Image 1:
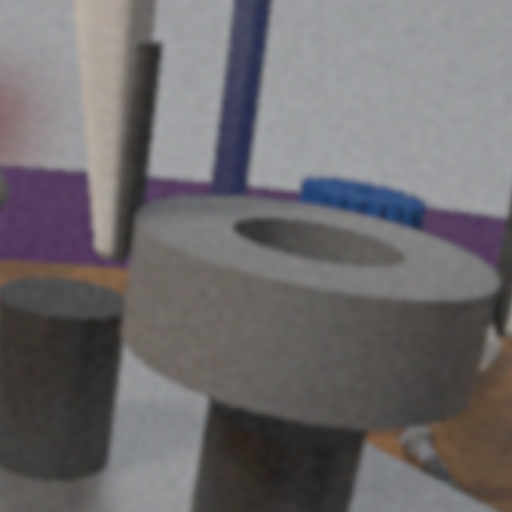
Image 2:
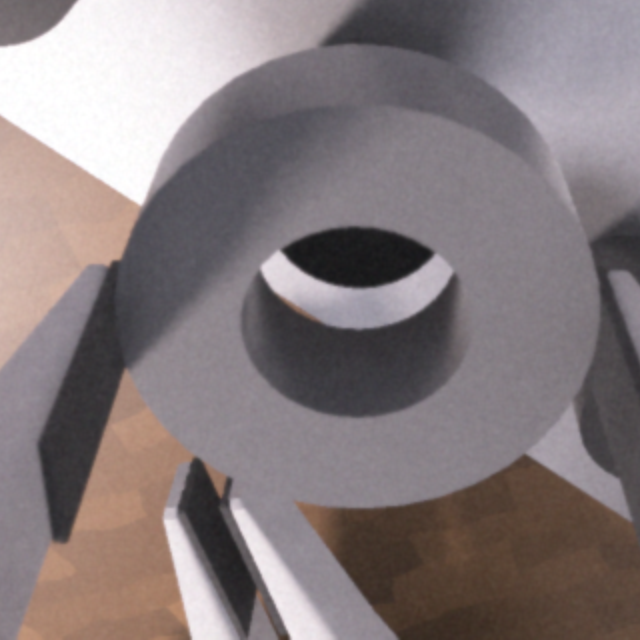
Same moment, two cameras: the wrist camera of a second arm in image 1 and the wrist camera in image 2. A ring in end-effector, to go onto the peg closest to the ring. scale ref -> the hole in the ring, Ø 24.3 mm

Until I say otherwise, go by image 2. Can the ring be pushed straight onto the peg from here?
Yes. It's lined up and straight, so guide it straight on.
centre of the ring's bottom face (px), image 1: x=298, y=355
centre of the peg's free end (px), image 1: x=289, y=409
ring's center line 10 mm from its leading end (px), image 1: x=311, y=287
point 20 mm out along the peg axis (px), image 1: x=314, y=276
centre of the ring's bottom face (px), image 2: x=357, y=244
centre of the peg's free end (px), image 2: x=358, y=209
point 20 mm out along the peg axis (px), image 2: x=357, y=298
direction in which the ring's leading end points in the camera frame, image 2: [0.02, -0.44, 0.90]
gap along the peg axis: 8.4 mm
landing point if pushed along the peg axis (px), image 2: x=357, y=210
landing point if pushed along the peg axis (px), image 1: x=288, y=409

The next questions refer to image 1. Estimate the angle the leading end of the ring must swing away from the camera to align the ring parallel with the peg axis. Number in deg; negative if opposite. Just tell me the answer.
0

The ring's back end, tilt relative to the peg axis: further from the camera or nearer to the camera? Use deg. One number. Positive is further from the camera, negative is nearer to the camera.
0
